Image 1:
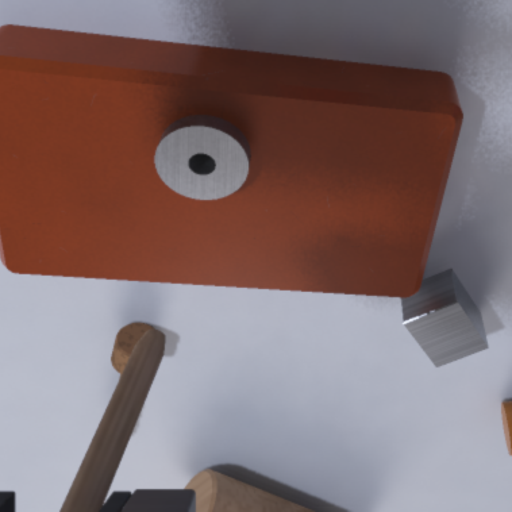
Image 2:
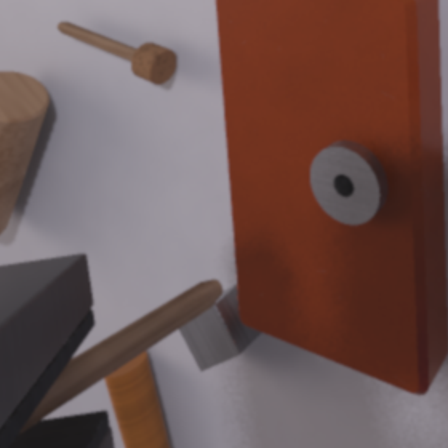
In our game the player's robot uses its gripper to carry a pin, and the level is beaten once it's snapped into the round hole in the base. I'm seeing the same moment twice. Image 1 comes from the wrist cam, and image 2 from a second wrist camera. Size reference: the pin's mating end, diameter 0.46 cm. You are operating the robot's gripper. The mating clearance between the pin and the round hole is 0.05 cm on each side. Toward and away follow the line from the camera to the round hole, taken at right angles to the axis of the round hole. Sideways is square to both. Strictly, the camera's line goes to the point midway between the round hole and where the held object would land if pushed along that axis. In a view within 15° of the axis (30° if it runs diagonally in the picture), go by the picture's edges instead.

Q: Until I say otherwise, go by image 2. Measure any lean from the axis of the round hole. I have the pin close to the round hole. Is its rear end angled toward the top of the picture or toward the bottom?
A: Top
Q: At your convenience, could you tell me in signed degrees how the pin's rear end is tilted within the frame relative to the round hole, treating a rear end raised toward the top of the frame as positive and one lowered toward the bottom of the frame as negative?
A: +6°
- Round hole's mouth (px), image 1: [202, 164]
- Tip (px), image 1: [155, 336]
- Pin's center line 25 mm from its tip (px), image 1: [86, 497]
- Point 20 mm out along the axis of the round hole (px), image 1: [183, 229]
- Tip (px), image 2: [216, 288]
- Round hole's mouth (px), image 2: [343, 185]
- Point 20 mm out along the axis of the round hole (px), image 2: [295, 225]
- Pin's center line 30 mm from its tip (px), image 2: [61, 385]
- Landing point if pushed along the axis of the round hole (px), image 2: [341, 185]
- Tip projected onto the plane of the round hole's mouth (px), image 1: [202, 167]
